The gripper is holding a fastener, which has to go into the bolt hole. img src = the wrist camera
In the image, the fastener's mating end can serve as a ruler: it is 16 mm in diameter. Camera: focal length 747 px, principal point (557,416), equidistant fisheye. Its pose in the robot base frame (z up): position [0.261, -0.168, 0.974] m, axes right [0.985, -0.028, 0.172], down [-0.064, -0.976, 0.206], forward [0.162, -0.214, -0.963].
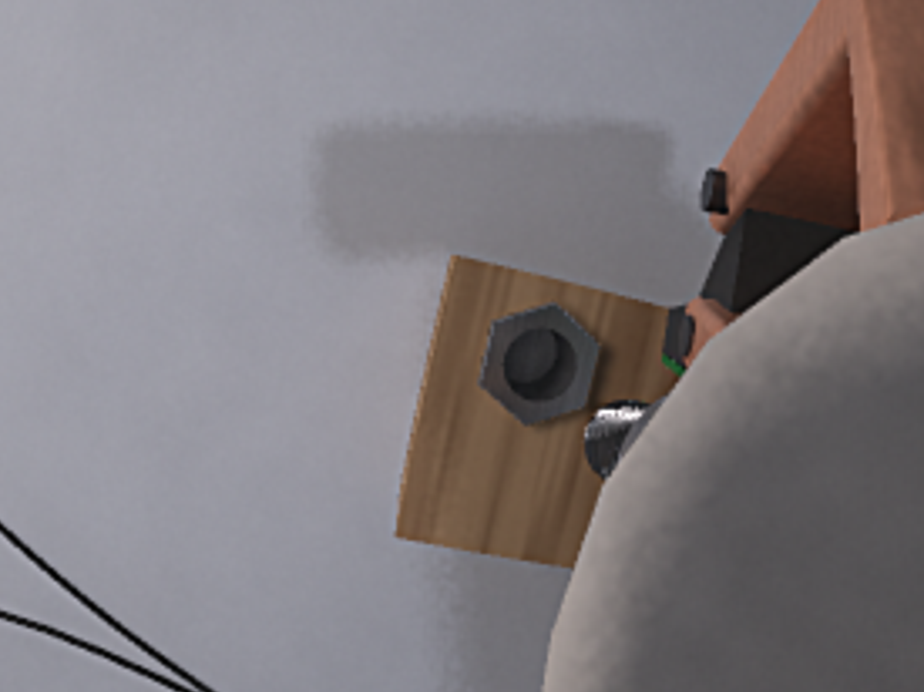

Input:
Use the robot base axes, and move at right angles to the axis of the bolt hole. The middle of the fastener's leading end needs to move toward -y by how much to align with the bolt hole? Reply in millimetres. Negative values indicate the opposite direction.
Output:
-9
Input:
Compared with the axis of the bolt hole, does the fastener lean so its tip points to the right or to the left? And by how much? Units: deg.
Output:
Unclear from this view: probably between 6.0° left and 35.0° right. A closer look or another angle would help.
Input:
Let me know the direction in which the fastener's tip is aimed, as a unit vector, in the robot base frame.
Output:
[-0.02, -0.12, -0.99]
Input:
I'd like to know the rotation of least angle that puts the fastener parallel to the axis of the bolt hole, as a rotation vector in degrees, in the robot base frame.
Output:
[7, -1, 0]
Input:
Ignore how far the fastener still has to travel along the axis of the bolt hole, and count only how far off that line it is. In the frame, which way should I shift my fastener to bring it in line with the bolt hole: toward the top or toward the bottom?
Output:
top
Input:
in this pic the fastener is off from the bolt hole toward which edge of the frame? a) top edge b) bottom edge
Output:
b
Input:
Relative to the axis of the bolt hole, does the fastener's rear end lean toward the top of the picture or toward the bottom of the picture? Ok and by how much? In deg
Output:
Unclear from this view: somewhere between 25.0° up and 16.0° down. A closer look or another angle would help.
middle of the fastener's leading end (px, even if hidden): (623,441)
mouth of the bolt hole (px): (540,365)
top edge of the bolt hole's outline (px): (540,328)
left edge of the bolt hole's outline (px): (503,366)
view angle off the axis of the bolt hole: 11.8°
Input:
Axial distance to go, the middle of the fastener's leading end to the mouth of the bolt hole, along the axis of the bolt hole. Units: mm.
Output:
Can't tell exactly when looking along the axis: roughly 26 to 44 mm. A look from the side would help.
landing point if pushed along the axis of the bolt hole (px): (579,400)
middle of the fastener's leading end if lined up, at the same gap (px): (574,397)
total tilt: 7.0°
